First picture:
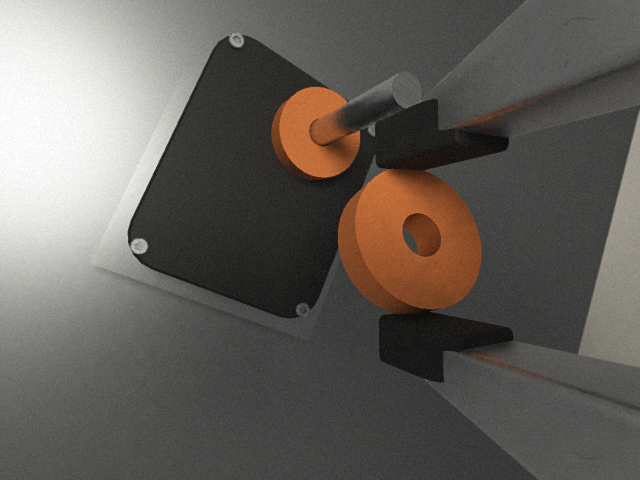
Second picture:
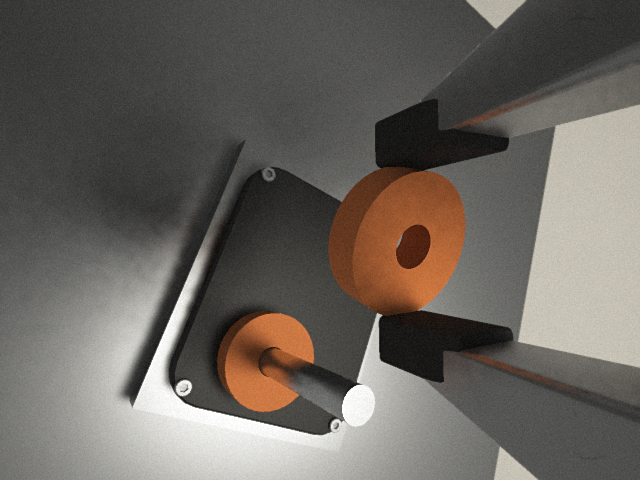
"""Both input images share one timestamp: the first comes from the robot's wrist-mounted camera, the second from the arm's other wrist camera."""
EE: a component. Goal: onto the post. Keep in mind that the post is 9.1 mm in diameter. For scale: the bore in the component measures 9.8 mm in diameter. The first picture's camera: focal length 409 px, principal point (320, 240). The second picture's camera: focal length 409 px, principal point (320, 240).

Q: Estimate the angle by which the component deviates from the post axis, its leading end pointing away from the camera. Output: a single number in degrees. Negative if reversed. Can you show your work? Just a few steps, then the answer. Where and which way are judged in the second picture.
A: Leading end at (386, 236)
10 mm back along its center line: (417, 248)
If it were straight, that would be at (417, 233)
The difference has a component of 4.3 px away from the camera
At about 3.69 px/mm, that's 4.3 / 3.69 = 1.2 mm
Its rear end leans asin(1.2 / 10) = 7° that way, so its leading end points toward the camera
Answer: -7
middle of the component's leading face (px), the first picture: (399, 246)
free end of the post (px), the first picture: (407, 90)
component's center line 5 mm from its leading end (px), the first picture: (411, 239)
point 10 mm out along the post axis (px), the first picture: (434, 76)
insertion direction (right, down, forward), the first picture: [-0.43, -0.02, 0.90]
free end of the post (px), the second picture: (358, 405)
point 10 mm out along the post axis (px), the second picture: (387, 419)
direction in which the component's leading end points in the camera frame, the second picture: [-0.52, -0.27, 0.81]
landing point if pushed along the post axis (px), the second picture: (372, 237)
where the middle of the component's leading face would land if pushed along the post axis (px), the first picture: (386, 245)
